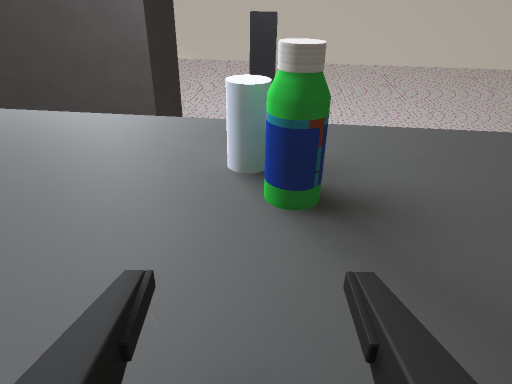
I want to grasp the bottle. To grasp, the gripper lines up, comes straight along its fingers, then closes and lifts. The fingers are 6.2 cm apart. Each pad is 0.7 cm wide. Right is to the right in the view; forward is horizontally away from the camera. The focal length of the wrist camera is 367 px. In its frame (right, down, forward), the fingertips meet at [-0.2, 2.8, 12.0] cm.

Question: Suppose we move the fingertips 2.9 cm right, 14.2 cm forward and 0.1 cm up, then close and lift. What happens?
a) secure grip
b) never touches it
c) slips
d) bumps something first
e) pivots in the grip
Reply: a

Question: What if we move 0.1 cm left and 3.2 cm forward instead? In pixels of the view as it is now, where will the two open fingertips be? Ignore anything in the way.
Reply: [172, 222] and [325, 223]

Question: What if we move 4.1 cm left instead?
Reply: [27, 276] and [217, 277]

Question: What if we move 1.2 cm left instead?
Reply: [118, 277] and [308, 278]

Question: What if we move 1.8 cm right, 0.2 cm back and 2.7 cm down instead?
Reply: [211, 341] and [384, 342]
